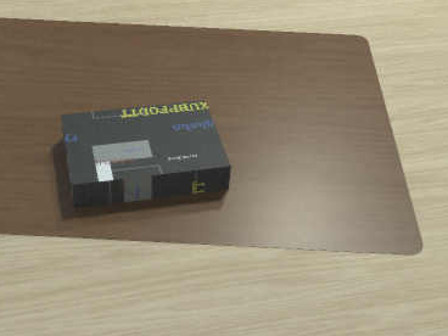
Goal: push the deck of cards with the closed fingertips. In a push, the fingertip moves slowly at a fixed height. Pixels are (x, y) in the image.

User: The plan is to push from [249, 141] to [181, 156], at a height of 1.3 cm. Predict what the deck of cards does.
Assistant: It slides, and turns clockwise by about 10° (seen from above).
